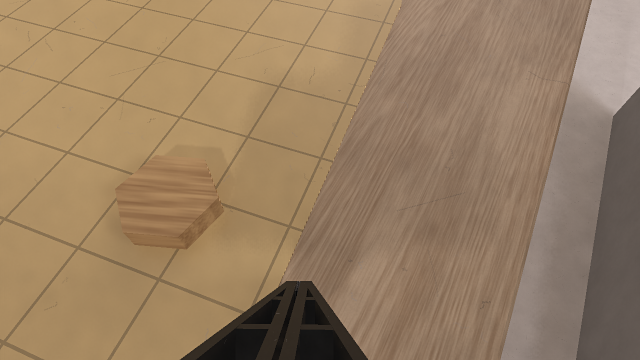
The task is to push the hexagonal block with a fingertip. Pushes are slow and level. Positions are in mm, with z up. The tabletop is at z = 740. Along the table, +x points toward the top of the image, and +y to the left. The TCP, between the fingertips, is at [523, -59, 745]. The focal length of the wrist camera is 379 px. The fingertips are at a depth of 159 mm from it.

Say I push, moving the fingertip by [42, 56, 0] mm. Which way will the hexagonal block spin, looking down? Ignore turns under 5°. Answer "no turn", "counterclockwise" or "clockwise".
no turn

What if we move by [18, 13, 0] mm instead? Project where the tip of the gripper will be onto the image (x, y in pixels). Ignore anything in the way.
[271, 260]

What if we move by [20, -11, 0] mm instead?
[324, 256]

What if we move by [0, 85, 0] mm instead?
[98, 300]
